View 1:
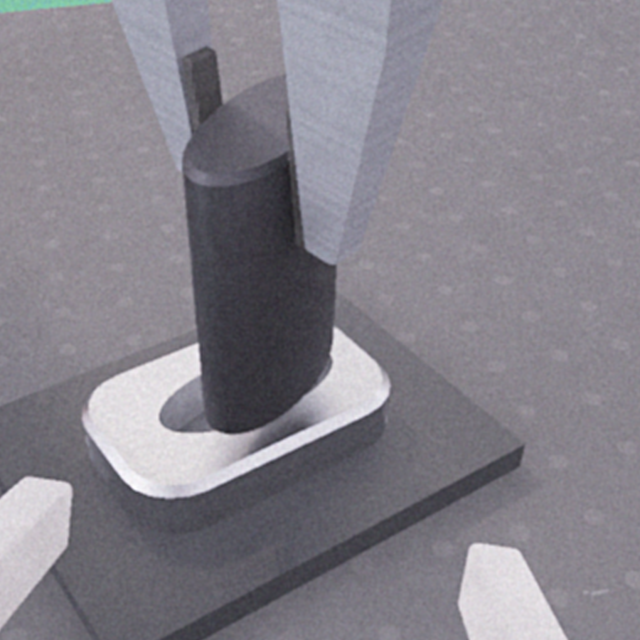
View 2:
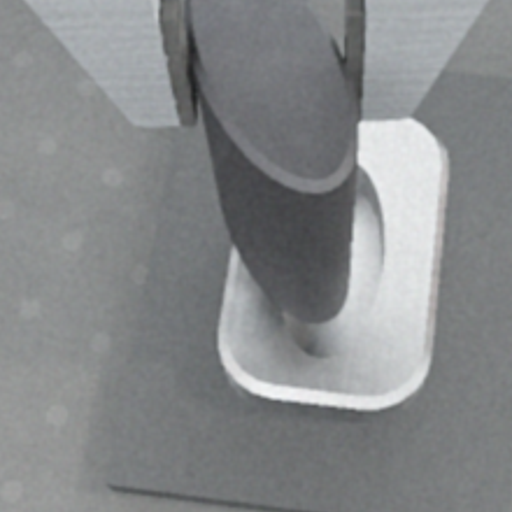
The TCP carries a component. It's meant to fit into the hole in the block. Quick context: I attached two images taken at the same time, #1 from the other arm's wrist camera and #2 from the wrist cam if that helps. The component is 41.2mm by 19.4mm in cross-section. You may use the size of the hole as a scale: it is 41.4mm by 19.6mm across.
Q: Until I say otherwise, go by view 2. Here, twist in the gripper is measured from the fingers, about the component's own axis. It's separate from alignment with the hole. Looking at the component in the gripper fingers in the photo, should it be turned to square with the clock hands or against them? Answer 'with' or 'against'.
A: with

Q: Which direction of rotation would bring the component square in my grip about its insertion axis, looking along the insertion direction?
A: Clockwise

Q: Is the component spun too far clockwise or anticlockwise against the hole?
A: anticlockwise

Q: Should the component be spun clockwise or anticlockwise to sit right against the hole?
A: clockwise
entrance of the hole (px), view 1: [248, 387]
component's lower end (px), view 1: [271, 371]
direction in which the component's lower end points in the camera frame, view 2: [0.03, 0.36, 0.93]

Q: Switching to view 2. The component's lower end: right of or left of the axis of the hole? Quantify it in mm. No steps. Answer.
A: left, 9.0 mm

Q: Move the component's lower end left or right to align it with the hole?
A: right
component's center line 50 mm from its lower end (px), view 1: [266, 128]
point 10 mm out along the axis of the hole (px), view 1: [246, 349]
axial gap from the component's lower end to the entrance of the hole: 10.4 mm
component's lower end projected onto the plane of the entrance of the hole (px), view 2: [284, 248]
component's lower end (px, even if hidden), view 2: [282, 225]
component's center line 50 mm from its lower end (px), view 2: [269, 67]
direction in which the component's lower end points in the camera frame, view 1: [0.01, 0.71, 0.70]
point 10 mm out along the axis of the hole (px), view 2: [333, 232]
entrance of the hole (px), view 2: [332, 254]

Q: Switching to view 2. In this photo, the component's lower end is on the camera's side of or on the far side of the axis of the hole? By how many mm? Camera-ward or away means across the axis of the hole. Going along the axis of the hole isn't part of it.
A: far side, 1.3 mm
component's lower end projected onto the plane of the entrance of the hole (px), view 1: [272, 411]
